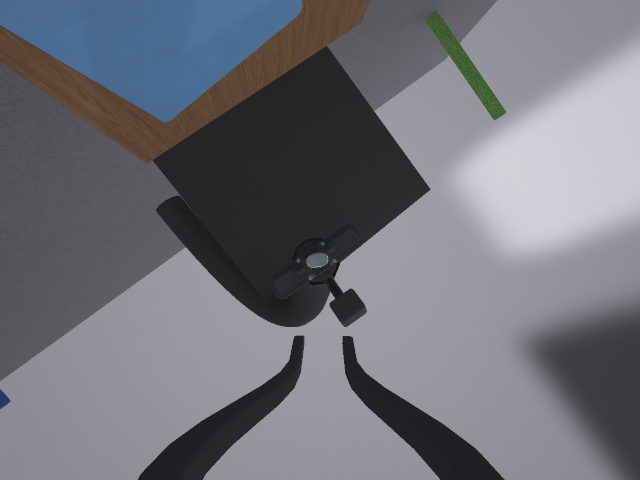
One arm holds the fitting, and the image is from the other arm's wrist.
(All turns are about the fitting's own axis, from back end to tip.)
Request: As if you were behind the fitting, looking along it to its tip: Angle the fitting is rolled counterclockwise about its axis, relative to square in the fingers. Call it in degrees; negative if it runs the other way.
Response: 24

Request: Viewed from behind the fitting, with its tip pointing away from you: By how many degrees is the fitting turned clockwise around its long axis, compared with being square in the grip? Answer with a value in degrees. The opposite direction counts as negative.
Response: -24

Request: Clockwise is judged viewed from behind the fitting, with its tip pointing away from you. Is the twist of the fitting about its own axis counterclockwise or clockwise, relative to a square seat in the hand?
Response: counterclockwise
